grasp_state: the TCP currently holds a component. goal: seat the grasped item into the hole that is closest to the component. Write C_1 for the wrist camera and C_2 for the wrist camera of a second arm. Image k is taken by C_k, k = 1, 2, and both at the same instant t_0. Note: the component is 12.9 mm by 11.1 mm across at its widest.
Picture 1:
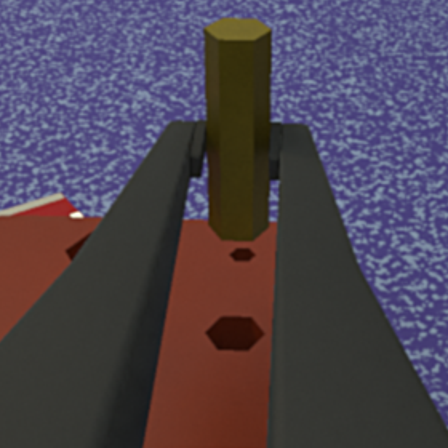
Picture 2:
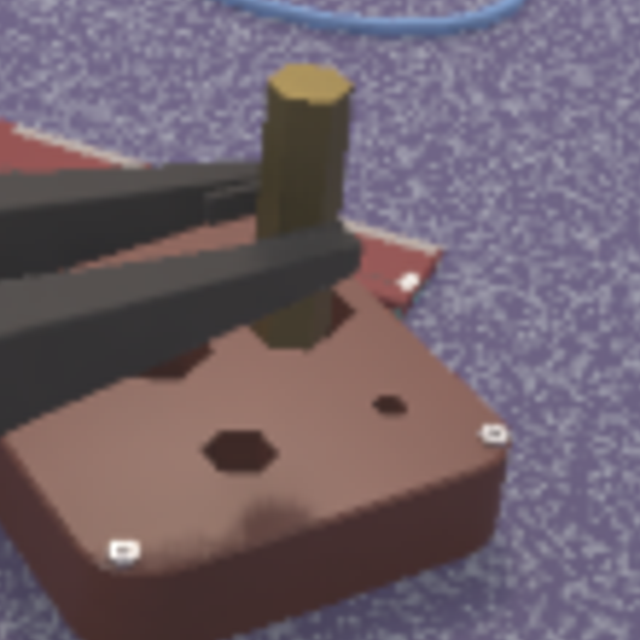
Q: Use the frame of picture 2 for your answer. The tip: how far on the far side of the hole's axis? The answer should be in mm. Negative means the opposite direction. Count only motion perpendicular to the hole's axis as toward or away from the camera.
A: 3.2

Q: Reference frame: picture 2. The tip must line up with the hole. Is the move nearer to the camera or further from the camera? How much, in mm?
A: Nearer, 3.2 mm

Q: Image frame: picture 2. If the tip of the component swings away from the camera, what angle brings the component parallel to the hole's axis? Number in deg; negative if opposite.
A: 0

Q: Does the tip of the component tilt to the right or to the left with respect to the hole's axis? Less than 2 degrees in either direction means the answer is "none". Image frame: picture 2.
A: none
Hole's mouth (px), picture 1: (234, 333)
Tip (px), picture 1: (238, 226)
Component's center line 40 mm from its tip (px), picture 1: (237, 49)
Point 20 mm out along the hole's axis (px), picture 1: (234, 256)
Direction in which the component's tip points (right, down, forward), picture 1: [-0.02, 0.88, 0.48]
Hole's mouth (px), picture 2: (239, 451)
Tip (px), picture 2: (288, 329)
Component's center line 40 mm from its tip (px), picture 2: (308, 107)
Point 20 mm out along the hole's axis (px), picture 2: (247, 352)
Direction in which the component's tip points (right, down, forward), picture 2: [-0.08, 0.92, 0.37]
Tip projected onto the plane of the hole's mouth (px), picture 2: (278, 442)
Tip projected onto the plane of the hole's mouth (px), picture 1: (239, 312)
